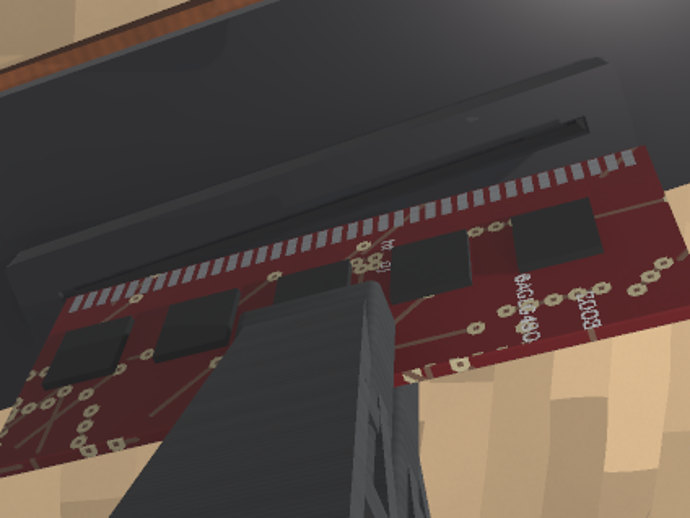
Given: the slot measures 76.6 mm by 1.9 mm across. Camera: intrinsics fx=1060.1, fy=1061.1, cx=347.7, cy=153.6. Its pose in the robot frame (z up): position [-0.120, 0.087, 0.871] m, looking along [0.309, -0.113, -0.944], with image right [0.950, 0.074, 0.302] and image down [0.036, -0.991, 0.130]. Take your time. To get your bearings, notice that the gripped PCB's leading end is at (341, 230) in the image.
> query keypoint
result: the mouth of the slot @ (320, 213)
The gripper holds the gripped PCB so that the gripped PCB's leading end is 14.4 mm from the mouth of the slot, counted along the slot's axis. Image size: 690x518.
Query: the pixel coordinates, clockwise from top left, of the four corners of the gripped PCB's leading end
(78, 294), (630, 147), (633, 159), (84, 304)
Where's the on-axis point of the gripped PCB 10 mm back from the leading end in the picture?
(336, 275)
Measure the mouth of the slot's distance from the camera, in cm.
14.8 cm
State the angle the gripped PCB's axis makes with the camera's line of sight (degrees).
32
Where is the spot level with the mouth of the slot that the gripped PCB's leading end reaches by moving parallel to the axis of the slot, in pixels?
(339, 198)
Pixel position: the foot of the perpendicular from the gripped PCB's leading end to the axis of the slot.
(320, 246)
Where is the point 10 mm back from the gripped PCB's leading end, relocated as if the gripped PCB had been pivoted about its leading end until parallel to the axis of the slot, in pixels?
(342, 256)
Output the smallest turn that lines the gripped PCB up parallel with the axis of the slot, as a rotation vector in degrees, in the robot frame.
[-14, 4, -4]
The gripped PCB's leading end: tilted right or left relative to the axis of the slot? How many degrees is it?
5 degrees right
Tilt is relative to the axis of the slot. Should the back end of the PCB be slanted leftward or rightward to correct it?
It should be slanted rightward.
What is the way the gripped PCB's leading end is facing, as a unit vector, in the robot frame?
[0.31, 0.37, -0.88]
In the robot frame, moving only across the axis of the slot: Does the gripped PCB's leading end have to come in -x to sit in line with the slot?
Yes
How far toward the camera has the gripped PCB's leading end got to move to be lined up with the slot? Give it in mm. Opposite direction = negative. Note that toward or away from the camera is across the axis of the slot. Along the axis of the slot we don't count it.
-2
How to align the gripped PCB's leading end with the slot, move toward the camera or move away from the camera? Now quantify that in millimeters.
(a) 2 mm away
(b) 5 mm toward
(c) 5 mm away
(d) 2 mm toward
a
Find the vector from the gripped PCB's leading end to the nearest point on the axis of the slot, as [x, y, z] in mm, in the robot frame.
[-2.3, -2.3, -0.9]
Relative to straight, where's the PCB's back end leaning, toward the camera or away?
It's leaning away from the camera.
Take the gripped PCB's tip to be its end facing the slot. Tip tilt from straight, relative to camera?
14° toward the camera.
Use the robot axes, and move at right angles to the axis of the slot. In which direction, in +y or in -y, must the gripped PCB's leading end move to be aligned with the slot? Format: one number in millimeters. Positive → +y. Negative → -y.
-2
